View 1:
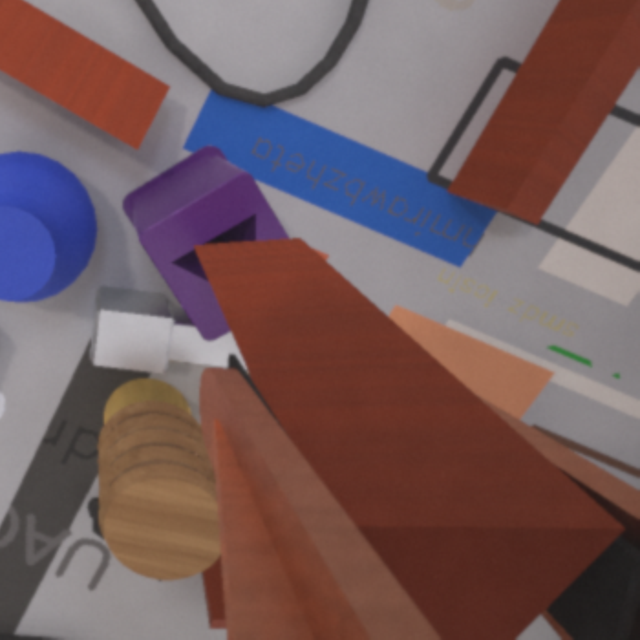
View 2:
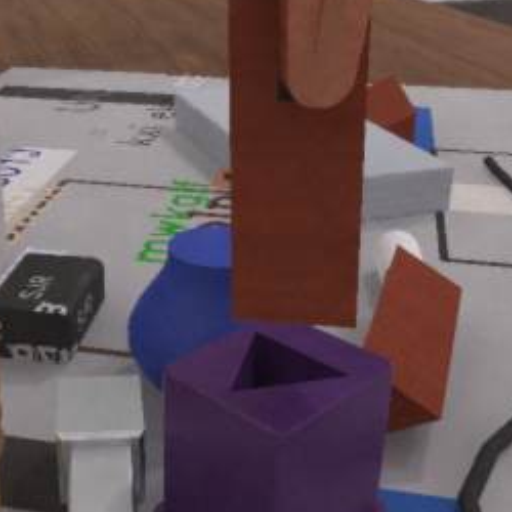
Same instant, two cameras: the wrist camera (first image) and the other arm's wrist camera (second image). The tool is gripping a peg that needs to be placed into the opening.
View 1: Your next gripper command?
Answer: Swing the peg's tail end 3 degrees right, pivoting on its tip. Roll it 27 degrees counterclockwise, as seen from its tail end. Shift the peg 1 mm left and 2 mm down in the image. Then slide it straight in.
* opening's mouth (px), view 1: [226, 260]
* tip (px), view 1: [247, 269]
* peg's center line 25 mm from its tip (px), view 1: [288, 331]
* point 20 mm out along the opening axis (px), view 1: [254, 297]
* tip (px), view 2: [296, 308]
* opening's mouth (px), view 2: [278, 365]
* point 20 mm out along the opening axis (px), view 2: [284, 263]
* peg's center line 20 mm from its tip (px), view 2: [298, 198]
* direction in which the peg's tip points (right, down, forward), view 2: [0.04, 0.92, 0.38]
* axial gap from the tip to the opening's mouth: 12 mm
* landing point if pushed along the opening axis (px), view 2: [293, 366]
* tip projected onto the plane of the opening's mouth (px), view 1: [231, 250]
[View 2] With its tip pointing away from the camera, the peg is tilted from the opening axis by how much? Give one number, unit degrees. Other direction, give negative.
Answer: -2
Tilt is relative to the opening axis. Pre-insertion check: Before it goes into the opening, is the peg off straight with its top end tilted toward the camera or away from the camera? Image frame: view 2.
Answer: Its top end is tilted 2° away from the camera.
